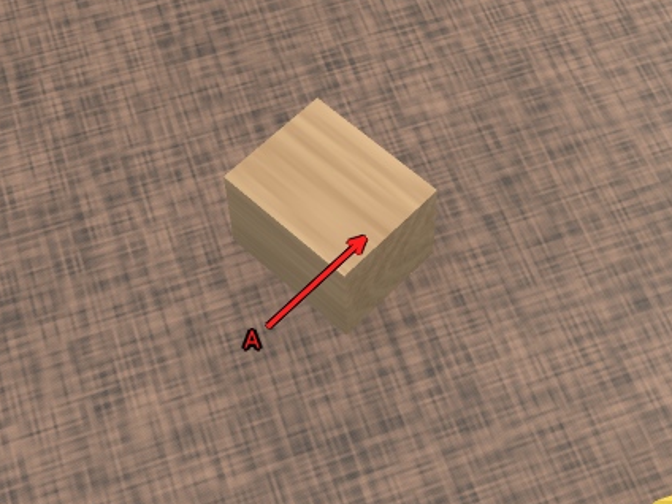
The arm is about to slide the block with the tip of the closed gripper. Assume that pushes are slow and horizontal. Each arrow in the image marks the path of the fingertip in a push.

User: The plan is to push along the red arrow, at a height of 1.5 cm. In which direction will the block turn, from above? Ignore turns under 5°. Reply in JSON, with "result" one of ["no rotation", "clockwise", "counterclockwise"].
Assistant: {"result": "counterclockwise"}
